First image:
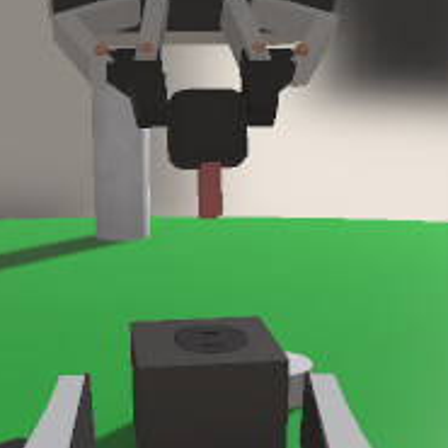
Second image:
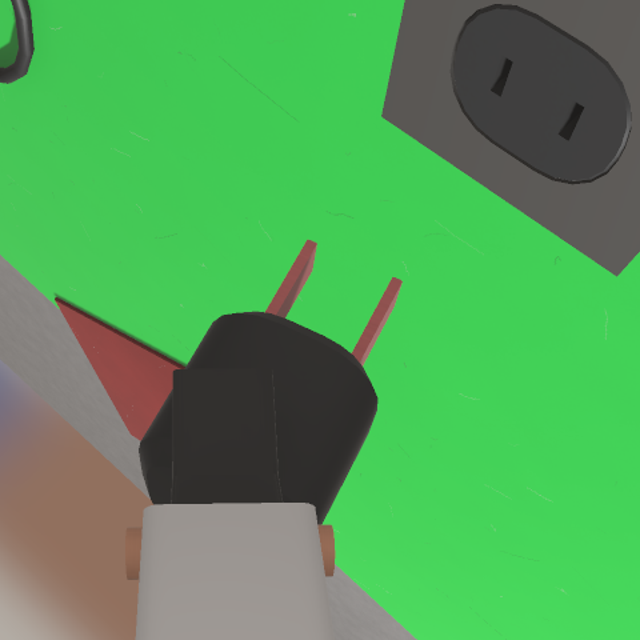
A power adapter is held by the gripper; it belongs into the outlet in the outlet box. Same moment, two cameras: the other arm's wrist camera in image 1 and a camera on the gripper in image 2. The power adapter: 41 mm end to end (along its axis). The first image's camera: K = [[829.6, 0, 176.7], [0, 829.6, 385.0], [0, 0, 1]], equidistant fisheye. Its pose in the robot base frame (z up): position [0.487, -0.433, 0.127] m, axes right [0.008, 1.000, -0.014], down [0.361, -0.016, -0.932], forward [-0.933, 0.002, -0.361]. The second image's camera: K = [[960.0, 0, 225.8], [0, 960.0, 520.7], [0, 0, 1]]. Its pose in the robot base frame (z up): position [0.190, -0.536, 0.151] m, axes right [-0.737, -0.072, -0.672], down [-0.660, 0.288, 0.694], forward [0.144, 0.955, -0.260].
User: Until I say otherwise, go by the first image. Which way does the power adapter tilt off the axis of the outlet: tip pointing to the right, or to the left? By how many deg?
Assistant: right, 2°
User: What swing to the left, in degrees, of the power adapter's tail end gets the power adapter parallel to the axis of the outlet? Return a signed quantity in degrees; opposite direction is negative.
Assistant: -2
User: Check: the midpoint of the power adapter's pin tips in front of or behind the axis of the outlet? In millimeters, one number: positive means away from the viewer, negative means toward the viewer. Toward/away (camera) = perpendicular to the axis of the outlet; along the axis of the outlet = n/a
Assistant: -0.8
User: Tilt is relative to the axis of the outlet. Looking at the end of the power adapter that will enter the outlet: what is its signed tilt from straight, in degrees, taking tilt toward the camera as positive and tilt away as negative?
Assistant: 15°
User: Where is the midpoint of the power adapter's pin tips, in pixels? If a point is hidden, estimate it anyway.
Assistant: [210, 217]
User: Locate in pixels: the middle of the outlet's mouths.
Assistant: [210, 338]
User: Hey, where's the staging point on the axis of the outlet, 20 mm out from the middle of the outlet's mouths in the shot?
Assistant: [210, 281]
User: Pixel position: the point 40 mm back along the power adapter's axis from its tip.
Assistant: [205, 98]
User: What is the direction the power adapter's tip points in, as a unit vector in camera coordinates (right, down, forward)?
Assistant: [0.04, 0.99, 0.11]
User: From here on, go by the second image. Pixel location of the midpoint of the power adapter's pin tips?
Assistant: [352, 271]
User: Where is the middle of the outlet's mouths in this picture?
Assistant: [535, 98]
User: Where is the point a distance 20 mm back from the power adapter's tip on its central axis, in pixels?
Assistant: [289, 385]
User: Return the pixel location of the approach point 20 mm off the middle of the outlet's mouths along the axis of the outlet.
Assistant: [454, 179]
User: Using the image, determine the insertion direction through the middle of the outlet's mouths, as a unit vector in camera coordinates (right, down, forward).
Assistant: [0.67, -0.69, 0.26]
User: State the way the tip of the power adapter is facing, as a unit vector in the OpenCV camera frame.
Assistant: [0.46, -0.83, 0.31]
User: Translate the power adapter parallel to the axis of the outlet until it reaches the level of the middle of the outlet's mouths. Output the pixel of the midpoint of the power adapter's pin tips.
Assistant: [531, 95]
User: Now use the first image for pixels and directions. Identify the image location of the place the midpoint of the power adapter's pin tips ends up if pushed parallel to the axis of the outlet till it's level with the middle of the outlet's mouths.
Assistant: [211, 339]
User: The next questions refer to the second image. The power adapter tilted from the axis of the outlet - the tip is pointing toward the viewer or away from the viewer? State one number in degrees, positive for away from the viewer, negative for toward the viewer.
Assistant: 5
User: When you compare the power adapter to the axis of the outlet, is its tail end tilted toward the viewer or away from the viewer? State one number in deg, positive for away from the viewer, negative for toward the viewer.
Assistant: -5
